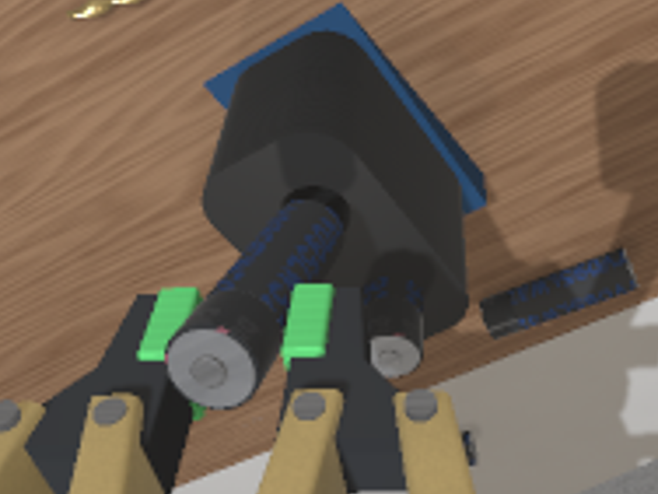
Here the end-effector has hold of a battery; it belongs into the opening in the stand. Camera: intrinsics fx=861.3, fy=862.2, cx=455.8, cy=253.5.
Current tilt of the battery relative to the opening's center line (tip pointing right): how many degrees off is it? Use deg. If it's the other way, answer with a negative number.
13

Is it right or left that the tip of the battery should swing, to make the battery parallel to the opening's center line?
Left

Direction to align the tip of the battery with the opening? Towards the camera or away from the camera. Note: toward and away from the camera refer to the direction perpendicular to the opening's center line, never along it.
Away

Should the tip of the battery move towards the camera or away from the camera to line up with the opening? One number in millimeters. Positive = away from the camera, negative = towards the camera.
4.4

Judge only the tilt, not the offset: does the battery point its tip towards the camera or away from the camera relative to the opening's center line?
Away
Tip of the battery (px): [309, 233]
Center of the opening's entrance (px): [315, 214]
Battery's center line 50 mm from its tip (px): [210, 369]
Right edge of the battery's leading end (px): [344, 241]
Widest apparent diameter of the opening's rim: 73 px
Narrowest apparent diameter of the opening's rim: 55 px
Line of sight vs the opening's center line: 40°
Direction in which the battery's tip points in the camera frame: [0.13, -0.41, 0.90]
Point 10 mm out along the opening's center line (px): [311, 246]
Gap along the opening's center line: 11.2 mm
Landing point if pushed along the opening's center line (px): [314, 197]
